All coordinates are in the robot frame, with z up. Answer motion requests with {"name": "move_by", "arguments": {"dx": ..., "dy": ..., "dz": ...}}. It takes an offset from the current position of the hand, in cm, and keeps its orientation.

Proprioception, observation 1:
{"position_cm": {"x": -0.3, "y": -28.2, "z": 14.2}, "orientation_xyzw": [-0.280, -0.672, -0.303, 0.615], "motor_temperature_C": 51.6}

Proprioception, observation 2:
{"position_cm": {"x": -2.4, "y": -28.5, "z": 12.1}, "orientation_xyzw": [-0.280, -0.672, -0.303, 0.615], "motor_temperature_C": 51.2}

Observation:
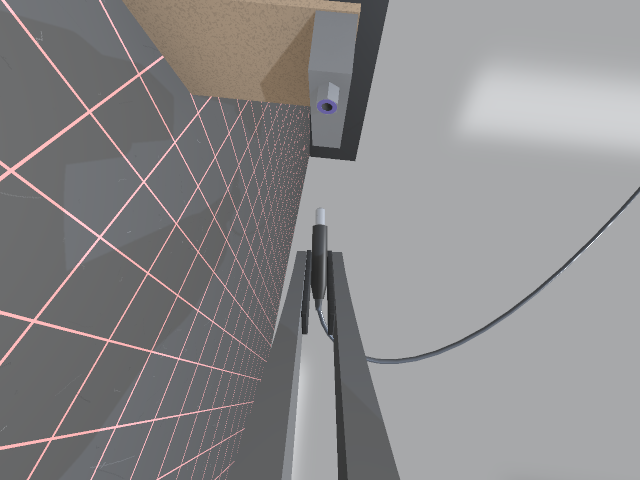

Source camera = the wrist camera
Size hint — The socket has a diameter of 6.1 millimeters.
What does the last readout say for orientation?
[-0.280, -0.672, -0.303, 0.615]
